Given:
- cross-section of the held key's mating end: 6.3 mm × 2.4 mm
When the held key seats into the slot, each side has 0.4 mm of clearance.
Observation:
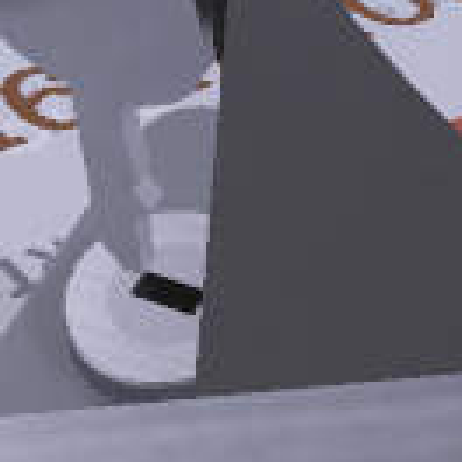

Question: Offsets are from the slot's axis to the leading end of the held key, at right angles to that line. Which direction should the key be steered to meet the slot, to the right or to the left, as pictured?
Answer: It should be steered to the right.

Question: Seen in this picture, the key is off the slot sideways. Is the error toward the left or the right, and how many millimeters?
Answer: Toward the left, 2 mm

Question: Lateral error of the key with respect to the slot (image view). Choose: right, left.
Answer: Left

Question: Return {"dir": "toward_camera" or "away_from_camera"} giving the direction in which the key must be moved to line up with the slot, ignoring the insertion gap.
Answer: {"dir": "away_from_camera"}

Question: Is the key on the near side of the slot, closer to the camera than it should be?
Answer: Yes

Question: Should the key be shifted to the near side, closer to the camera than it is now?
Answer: No
